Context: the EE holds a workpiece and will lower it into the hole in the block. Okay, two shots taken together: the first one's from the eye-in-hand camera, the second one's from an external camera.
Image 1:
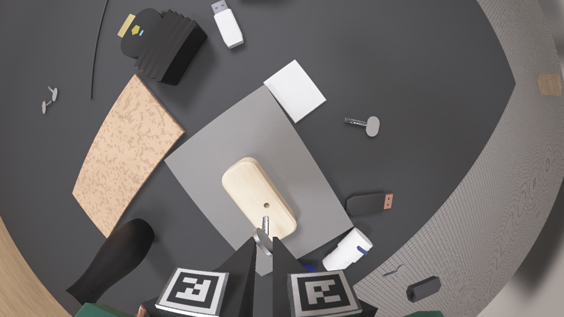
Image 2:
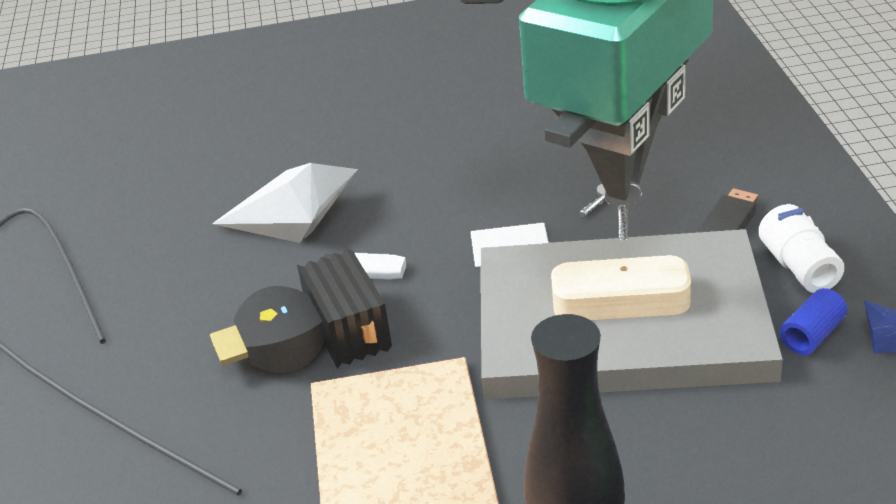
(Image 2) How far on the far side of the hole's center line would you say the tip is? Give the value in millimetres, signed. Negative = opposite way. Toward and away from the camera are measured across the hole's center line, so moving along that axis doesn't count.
0

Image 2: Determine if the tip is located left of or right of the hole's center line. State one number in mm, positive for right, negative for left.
0
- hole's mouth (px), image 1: [266, 205]
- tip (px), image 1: [265, 218]
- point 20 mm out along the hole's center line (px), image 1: [265, 219]
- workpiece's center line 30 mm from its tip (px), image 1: [264, 248]
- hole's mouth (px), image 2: [624, 268]
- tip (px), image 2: [623, 238]
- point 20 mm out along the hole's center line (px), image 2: [623, 235]
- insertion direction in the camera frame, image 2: [0.10, 0.79, 0.61]
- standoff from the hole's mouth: 18 mm
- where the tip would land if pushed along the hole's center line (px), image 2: [624, 268]
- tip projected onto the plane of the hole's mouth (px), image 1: [266, 205]
